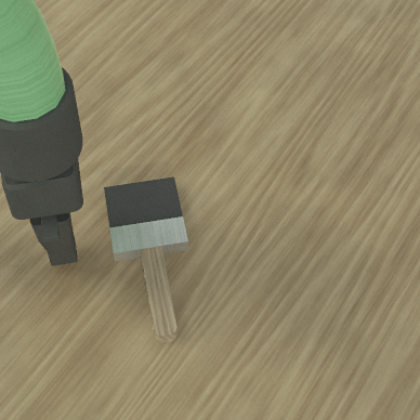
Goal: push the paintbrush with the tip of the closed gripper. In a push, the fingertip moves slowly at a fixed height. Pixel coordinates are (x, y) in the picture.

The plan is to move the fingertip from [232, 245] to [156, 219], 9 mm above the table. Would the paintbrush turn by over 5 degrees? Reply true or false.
true
